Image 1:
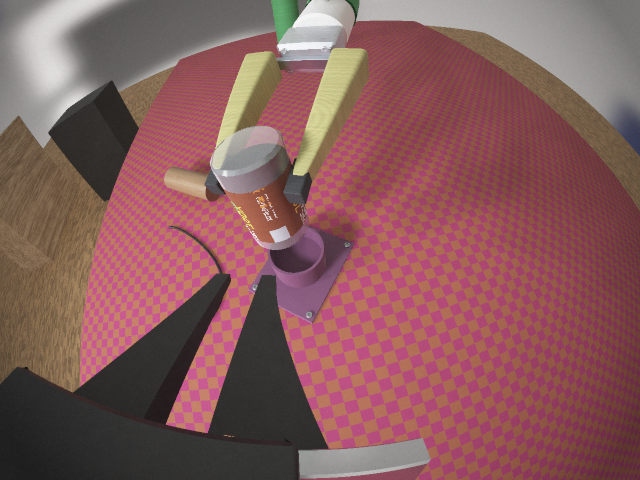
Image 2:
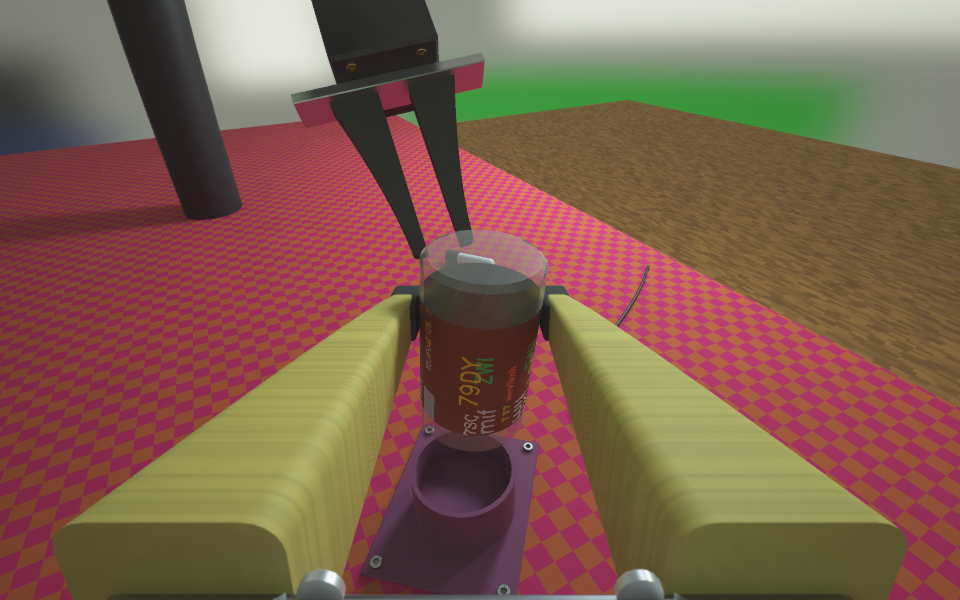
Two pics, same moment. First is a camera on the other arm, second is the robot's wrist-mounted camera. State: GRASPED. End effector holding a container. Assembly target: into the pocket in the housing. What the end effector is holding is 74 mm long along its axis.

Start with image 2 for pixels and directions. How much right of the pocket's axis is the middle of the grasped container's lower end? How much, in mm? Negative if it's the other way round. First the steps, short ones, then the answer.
Leading end at [471, 412], pocket at [463, 467]
Gap along the axis ≈ 33.6 mm
Pushed straight in, it lands at [473, 465]
Its miss has a component of 10.4 px right
Scale that way ≈ 2.22 px/mm
Offset = 10.4 / 2.22 = 4.7 mm
Answer: 4.7
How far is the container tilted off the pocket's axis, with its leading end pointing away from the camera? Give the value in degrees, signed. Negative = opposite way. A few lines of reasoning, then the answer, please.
If it were straight, the container would be seen about 43° from end-on
It's seen about 43° from end-on
Its top leans 43 - 43 = 0°
Answer: 0
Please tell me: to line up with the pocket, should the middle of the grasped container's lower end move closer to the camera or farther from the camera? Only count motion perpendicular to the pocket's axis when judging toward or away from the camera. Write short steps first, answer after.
Image 2: leading end at [471, 412], pocket at [463, 467]
Image 1: leading end at [281, 226], pocket at [295, 248]
Let g be the gap along the axis, d the offset away from image 2's camera, and s the offset to the right in image 2
s ≈ 4.7 mm
In image 2 it looks 21.0 mm out along the axis: 0.6 g + 0.8 d - 0.01 s = 21.0
In image 1 it looks 18.7 mm out along the axis: 0.52 g - 0.74 d + 0.42 s = 18.7
Solving: g = 33.7 mm, d = 1.1 mm
Answer: Closer
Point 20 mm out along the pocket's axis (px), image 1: [291, 235]
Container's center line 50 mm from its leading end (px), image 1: [258, 177]
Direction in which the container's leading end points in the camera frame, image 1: [0.16, 0.54, 0.82]
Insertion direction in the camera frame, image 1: [0.09, 0.52, 0.85]
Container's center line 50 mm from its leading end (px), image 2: [479, 313]
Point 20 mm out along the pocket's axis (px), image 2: [461, 437]
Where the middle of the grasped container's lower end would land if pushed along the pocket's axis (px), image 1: [289, 249]
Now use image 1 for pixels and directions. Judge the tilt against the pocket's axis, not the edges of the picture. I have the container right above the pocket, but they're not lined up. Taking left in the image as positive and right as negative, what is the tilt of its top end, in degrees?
4°
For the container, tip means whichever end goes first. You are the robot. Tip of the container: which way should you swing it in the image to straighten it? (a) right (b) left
b
